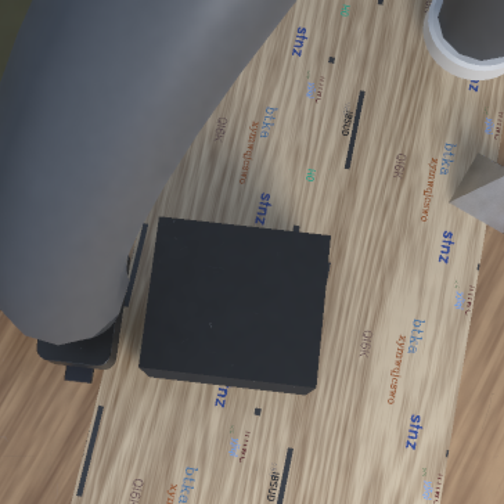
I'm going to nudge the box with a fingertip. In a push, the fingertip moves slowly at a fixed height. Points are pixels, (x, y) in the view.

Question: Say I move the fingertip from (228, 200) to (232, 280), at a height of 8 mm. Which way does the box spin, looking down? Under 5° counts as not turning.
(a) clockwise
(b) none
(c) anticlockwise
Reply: b
